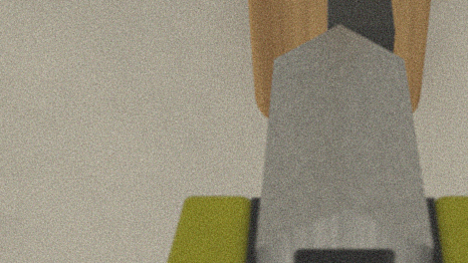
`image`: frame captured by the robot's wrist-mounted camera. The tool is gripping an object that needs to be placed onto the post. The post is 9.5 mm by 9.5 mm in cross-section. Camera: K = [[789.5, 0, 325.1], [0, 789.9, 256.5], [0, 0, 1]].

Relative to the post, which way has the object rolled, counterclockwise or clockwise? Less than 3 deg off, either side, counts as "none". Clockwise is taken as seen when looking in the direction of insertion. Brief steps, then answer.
Across its leading end, its midline runs from (275, 91) to (401, 91)
Matched to the post, that would run from (275, 91) to (401, 91)
So it's rolled about 0°
=> none
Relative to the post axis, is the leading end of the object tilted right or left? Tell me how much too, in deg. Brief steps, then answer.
Leading end at (338, 91)
30 mm back along its center line: (342, 236)
If it were straight, that would be at (341, 251)
The difference has a component of 1.5 px right
At about 9.28 px/mm, that's 1.5 / 9.28 = 0.2 mm
Its tail end leans asin(0.2 / 30) = 0° that way
=> 0 deg
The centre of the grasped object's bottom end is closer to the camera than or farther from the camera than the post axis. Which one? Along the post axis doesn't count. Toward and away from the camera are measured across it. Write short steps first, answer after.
Leading end at (338, 91), post at (360, 56)
Gap along the axis ≈ 9.5 mm
Pushed straight on, it lands at (337, 52)
Its miss has a component of 4.6 px closer to the camera
Scale that way ≈ 6.1 px/mm
Offset = 4.6 / 6.1 = 0.8 mm
=> Closer
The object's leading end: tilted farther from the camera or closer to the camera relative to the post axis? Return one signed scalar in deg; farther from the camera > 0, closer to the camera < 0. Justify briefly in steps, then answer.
Leading end at (338, 91)
30 mm back along its center line: (342, 236)
If it were straight, that would be at (341, 251)
The difference has a component of 14.1 px closer to the camera
At about 6.5 px/mm, that's 14.1 / 6.5 = 2.2 mm
Its tail end leans asin(2.2 / 30) = 4° that way, so its leading end points farther from the camera
=> 4
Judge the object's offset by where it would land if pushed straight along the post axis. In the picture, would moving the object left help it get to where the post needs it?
No
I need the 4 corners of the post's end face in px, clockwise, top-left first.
(327, 26), (395, 26), (391, 84), (327, 84)
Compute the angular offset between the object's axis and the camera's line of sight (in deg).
30 deg
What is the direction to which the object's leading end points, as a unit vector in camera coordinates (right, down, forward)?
[0.00, -0.67, 0.74]
